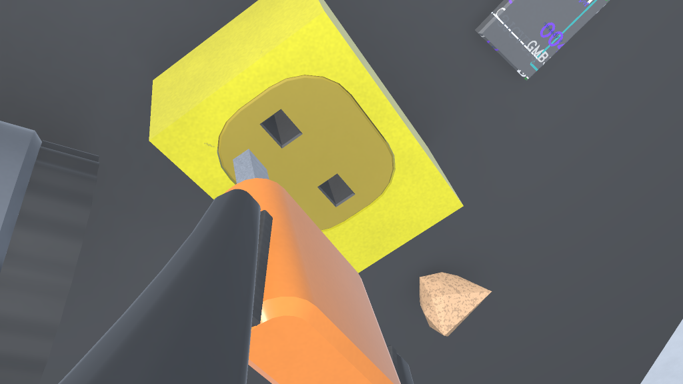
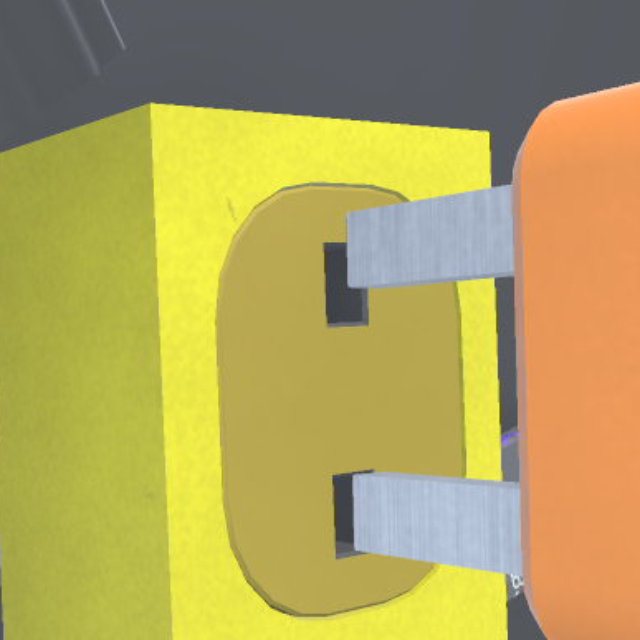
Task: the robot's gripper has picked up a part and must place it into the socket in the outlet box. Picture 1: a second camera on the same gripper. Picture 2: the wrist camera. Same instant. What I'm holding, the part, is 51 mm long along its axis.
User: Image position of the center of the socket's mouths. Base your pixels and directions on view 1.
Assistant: [310, 161]
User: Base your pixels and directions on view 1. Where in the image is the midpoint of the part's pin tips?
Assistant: [279, 197]
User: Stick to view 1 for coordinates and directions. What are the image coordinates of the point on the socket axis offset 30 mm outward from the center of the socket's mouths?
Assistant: [337, 246]
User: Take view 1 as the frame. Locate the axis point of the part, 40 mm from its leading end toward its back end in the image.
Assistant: [314, 332]
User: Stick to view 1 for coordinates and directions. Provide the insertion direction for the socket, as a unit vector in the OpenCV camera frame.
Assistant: [-0.21, -0.58, 0.79]
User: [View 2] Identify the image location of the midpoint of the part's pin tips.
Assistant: [361, 380]
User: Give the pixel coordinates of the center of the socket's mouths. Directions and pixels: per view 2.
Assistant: [350, 399]
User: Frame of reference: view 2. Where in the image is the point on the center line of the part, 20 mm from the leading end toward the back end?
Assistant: [598, 378]
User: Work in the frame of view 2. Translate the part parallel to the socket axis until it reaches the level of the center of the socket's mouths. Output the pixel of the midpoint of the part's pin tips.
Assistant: [286, 379]
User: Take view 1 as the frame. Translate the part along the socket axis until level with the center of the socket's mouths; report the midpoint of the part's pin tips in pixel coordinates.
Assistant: [274, 174]
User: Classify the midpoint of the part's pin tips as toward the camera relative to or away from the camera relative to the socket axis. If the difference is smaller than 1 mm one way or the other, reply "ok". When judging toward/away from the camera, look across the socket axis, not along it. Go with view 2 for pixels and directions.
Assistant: Toward
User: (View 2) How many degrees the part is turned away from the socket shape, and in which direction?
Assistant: 2° clockwise
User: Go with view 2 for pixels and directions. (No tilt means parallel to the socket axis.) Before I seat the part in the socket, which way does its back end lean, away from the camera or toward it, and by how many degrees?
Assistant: Away from the camera, by 2 degrees.
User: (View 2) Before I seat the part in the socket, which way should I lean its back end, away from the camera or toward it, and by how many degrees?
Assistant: Toward the camera, by 2 degrees.
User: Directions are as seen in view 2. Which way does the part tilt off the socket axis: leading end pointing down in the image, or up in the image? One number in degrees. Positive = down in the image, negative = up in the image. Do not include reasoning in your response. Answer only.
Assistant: +1
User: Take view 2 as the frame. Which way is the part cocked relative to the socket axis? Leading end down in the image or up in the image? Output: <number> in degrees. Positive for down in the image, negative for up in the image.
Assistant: +1
